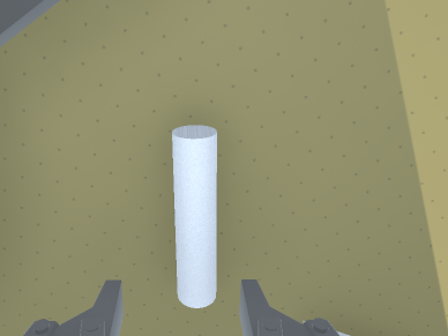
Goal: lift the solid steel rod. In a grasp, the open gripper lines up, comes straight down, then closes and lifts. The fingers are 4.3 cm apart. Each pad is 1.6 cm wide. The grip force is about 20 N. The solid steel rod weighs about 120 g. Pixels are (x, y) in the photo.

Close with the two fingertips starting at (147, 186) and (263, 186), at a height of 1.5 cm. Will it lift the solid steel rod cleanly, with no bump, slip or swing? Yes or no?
No
